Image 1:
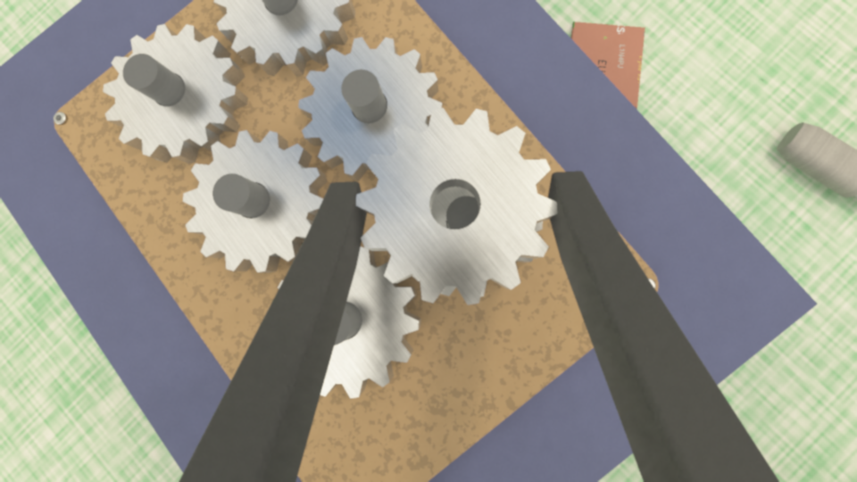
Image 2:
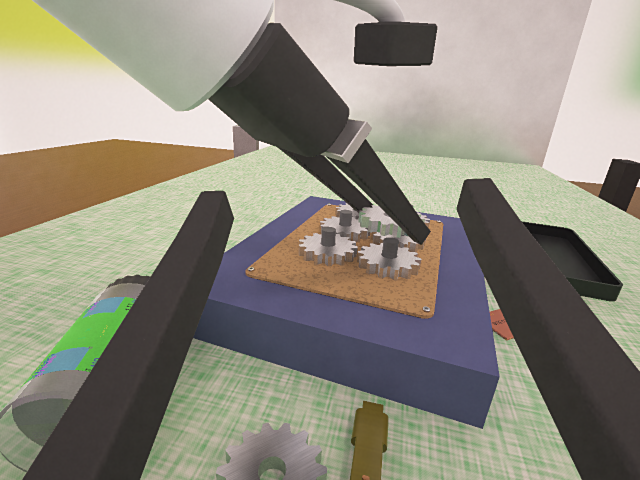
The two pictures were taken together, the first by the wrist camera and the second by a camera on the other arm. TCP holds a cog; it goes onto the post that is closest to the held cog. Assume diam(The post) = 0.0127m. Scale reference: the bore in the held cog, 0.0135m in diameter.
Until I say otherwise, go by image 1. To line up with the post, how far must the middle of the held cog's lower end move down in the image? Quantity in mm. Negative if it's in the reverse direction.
-0.1
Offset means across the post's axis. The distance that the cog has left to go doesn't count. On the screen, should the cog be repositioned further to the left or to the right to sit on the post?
It should be repositioned further to the right.
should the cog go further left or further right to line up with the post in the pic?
further right
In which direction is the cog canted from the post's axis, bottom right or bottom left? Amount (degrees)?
0 degrees
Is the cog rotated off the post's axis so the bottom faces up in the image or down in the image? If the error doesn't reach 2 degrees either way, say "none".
none
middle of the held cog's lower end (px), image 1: [455, 210]
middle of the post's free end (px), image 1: [466, 215]
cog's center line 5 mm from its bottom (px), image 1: [455, 206]
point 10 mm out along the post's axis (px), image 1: [467, 210]
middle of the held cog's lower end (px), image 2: [390, 225]
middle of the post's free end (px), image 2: [391, 240]
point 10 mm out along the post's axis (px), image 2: [392, 229]
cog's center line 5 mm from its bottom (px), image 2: [391, 219]
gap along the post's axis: 12.2 mm
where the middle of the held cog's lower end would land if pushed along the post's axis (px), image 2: [388, 238]
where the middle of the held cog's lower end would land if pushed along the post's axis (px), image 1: [455, 216]
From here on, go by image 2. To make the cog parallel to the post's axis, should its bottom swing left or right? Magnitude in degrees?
right, 1 degree
